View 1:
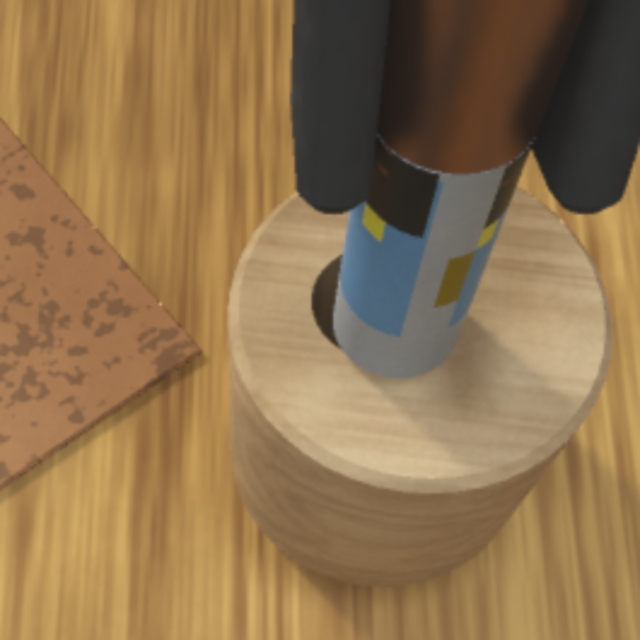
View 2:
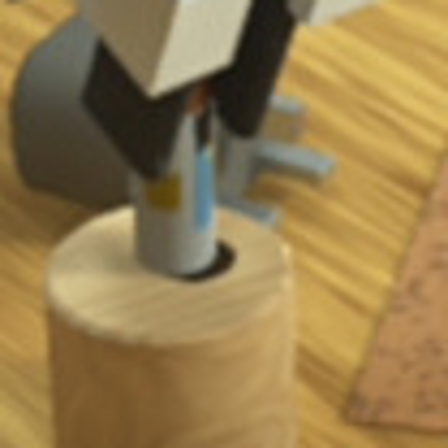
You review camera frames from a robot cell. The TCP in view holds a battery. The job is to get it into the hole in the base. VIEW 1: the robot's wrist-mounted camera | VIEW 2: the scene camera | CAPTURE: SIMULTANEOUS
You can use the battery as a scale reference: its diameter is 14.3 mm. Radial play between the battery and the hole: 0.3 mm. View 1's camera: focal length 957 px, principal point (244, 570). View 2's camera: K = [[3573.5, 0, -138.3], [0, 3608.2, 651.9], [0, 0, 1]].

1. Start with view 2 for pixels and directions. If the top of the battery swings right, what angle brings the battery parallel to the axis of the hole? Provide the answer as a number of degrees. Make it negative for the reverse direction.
-1
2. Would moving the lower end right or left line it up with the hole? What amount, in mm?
right, 4 mm
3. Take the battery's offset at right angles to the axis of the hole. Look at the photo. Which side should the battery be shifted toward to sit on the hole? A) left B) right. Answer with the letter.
B
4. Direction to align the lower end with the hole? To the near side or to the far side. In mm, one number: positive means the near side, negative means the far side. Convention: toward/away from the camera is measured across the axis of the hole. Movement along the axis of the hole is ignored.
1
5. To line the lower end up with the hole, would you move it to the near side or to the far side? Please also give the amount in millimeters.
near side, 1 mm
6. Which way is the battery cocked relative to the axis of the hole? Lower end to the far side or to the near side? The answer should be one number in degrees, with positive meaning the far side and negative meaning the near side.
1
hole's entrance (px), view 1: (376, 302)
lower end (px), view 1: (395, 324)
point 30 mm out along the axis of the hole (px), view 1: (423, 103)
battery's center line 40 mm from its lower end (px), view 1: (476, 22)
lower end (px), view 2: (174, 254)
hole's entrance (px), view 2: (194, 258)
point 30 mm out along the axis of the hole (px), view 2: (189, 110)
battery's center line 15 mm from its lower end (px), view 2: (172, 182)
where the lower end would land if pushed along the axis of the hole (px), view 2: (174, 255)
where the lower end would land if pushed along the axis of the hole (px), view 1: (395, 326)
